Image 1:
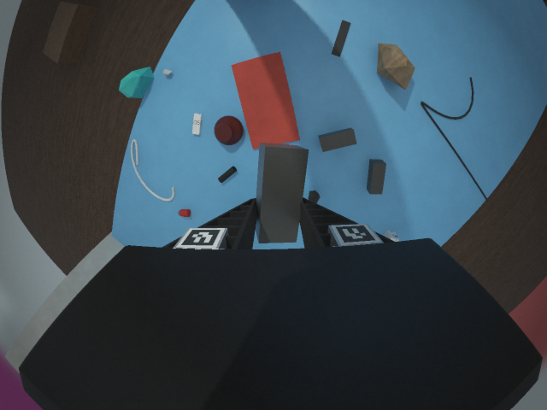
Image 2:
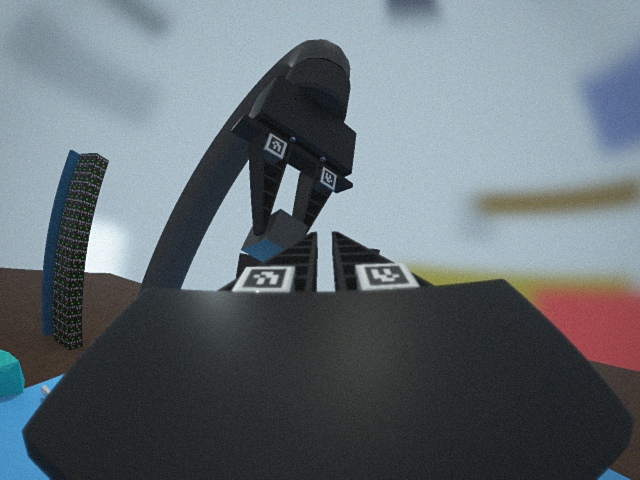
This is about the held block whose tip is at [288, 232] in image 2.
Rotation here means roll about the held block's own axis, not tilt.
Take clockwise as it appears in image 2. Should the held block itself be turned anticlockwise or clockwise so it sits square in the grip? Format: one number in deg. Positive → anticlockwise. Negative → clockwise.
11
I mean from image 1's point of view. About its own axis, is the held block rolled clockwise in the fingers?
No
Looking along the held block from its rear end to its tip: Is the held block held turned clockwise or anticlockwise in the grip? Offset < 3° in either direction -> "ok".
Anticlockwise
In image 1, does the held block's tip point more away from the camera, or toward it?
Away
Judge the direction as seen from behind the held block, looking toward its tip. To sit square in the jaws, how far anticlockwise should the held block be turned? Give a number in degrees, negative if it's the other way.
-11
